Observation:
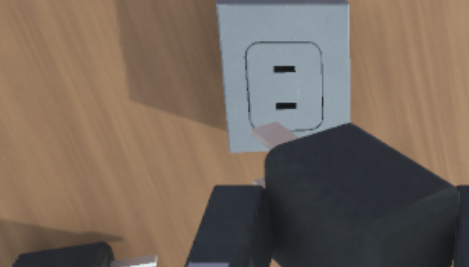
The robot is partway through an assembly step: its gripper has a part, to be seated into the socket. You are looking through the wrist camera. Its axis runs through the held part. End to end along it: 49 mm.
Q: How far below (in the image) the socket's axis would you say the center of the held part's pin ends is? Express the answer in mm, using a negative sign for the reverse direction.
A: -7
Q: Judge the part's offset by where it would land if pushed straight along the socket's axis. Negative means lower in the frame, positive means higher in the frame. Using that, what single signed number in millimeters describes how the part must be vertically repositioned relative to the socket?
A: -7 mm
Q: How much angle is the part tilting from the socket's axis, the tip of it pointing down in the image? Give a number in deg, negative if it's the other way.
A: -9
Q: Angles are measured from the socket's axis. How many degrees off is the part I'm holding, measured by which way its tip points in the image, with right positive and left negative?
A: -29°
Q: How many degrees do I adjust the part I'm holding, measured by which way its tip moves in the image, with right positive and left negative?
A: 29°
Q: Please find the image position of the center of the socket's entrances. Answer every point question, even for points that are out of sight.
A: (285, 87)
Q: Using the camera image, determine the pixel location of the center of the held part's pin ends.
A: (264, 153)
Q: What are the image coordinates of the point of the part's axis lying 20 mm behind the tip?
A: (317, 194)
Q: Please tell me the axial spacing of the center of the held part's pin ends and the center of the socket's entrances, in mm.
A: 76
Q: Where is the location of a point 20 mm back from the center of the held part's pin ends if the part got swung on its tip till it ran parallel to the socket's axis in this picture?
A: (266, 191)
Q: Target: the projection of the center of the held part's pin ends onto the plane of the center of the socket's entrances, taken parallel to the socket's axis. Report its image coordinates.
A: (259, 69)
